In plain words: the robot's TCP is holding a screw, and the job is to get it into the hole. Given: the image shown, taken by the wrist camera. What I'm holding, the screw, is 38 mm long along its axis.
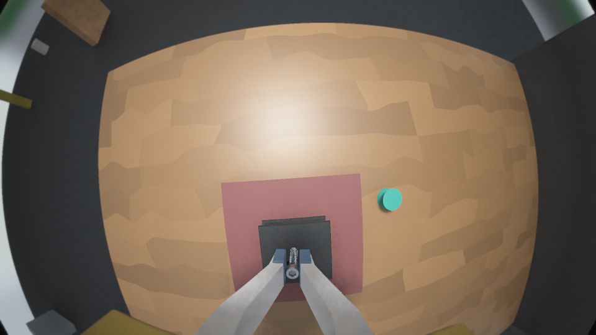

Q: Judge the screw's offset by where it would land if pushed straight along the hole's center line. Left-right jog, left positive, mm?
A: 3.6 mm
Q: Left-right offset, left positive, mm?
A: -3.6 mm
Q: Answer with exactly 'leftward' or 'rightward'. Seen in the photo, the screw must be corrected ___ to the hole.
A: leftward
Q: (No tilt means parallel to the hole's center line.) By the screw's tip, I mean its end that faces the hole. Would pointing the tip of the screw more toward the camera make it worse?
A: Yes
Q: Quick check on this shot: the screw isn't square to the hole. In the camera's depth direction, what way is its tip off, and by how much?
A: Toward the camera, 3.8°
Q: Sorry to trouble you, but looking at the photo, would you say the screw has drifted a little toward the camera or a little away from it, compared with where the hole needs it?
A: toward
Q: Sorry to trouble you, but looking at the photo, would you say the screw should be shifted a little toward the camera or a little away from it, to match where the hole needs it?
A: away
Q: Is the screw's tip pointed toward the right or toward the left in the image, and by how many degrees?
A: Toward the right, 3.0°
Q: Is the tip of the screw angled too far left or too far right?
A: Too far right
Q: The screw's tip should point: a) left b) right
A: a
